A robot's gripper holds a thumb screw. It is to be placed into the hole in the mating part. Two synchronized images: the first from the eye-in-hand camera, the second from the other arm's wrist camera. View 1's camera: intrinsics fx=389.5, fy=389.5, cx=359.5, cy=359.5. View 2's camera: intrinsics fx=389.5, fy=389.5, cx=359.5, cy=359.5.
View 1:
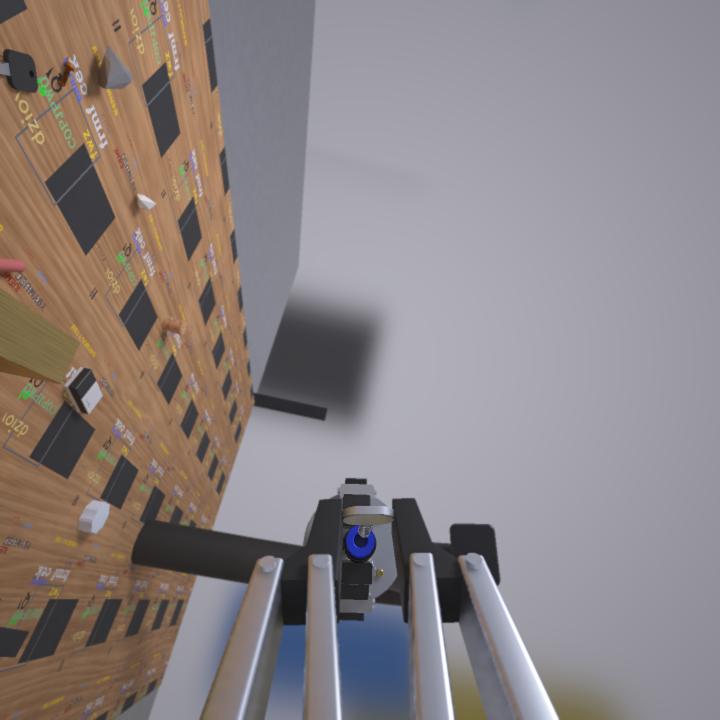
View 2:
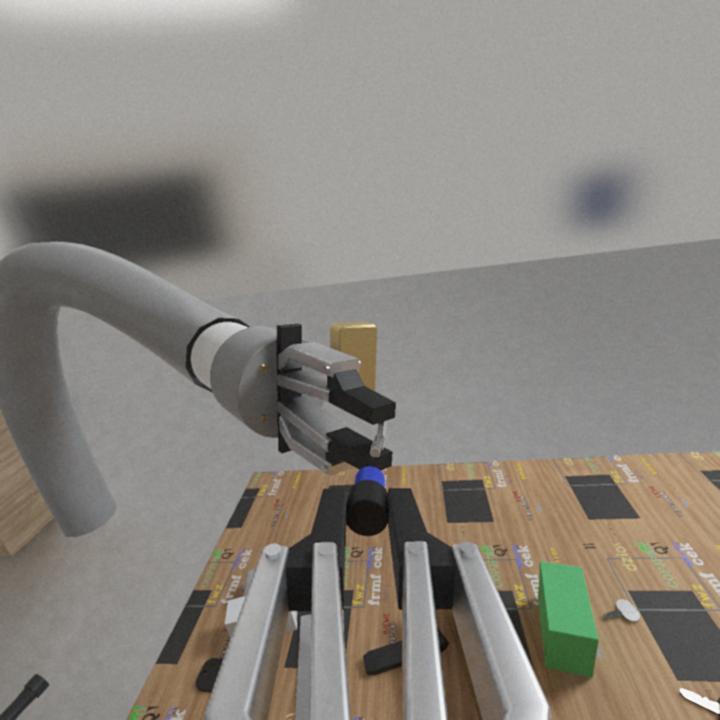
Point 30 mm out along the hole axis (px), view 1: (363, 531)
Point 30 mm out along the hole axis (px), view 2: (373, 445)
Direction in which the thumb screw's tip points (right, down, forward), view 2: [-0.20, 0.29, -0.93]
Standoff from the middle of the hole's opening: 21.6 mm
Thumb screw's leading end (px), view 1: (364, 531)
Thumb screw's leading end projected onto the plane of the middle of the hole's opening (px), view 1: (362, 537)
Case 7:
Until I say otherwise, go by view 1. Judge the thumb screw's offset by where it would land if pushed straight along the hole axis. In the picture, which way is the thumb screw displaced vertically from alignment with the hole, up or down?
Up
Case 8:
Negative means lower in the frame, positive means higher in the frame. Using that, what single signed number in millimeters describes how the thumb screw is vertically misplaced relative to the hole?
+1.1 mm
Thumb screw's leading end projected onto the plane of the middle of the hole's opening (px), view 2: (372, 478)
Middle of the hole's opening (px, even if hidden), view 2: (370, 480)
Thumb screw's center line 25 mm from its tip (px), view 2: (382, 428)
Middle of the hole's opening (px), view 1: (360, 540)
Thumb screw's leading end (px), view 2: (374, 452)
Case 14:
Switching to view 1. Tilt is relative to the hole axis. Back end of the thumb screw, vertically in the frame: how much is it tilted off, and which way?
7°, up
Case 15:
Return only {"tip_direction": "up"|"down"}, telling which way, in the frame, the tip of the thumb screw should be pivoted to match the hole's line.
{"tip_direction": "up"}
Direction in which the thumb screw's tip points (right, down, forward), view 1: [-0.06, 0.61, 0.79]
